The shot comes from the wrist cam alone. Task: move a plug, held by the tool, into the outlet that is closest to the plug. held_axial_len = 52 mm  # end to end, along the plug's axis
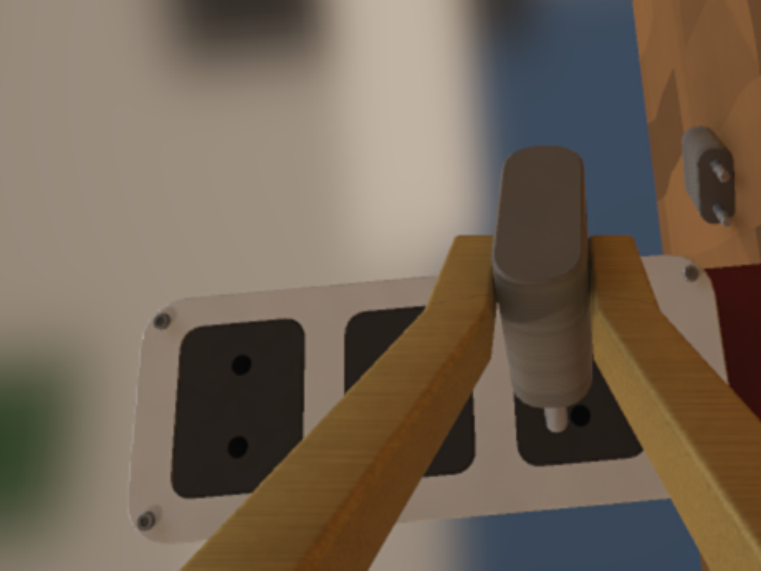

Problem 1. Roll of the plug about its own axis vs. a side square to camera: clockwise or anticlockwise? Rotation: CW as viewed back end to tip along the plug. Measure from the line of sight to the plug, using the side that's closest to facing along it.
Clockwise
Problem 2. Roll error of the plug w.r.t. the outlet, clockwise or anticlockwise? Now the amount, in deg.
Clockwise, 5 degrees
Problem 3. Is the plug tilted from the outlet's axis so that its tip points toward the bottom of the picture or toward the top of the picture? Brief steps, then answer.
Tip at [558, 381]
50 mm back along its center line: [540, 214]
If it were straight, that would be at [553, 380]
The difference has a component of 170.8 px toward the top of the picture
At about 6.21 px/mm, that's 170.8 / 6.21 = 27.5 mm
Its back end leans asin(27.5 / 50) = 33° that way, so its tip points toward the bottom of the picture
=> Down
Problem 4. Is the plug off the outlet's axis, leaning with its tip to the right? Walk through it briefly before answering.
Tip at [558, 381]
50 mm back along its center line: [540, 214]
If it were straight, that would be at [553, 380]
The difference has a component of 14.5 px to the left
At about 6.03 px/mm, that's 14.5 / 6.03 = 2.4 mm
Its back end leans asin(2.4 / 50) = 3° that way, so its tip points to the right
=> Yes
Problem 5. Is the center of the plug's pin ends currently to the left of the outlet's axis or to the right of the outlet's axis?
Left
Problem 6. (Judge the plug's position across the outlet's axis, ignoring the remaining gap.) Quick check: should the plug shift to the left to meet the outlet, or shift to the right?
It should shift to the right.
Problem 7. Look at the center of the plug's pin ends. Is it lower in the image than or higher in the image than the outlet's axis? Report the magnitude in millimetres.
Lower, 1.9 mm
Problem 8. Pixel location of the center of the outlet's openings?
[576, 374]
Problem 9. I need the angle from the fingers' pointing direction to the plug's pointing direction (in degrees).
71 degrees
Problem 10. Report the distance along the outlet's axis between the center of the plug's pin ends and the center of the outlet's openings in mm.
Unclear when looking along the axis: roughly 25 to 48 mm. A side view would help.
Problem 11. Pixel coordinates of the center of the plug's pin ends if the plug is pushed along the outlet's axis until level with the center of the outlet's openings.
[560, 382]
